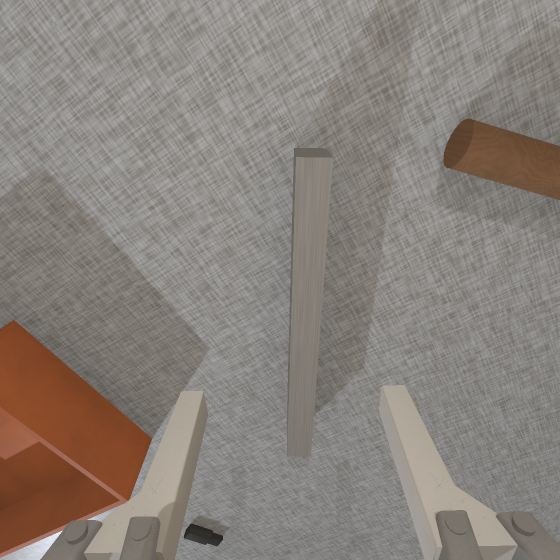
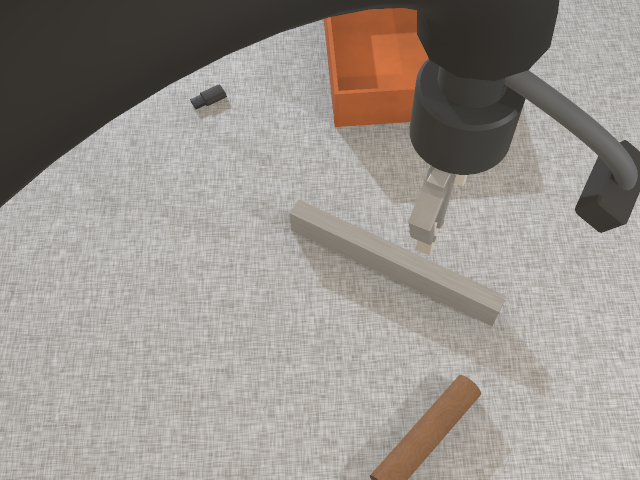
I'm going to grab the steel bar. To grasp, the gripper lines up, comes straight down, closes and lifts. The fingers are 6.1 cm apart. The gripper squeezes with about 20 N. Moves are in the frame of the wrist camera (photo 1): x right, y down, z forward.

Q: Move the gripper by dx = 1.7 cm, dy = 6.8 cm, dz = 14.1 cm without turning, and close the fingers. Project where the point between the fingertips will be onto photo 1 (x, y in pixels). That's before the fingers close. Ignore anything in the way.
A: (309, 429)

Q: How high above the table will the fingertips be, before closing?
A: 1.2 cm

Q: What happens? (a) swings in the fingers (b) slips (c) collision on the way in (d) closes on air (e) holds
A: a

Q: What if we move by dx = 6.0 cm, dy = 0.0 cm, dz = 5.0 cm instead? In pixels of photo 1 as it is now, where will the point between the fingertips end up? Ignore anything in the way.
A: (412, 367)

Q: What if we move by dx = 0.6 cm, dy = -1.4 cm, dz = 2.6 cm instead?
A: (304, 346)

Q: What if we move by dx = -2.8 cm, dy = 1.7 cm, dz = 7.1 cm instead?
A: (236, 388)

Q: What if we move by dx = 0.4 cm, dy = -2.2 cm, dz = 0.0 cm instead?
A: (304, 339)

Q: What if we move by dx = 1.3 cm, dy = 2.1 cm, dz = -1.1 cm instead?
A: (335, 477)

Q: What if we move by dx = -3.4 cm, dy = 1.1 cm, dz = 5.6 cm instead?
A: (221, 385)

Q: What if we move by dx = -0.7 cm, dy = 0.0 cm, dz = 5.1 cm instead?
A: (275, 366)

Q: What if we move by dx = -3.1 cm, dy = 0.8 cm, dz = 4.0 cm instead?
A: (222, 388)
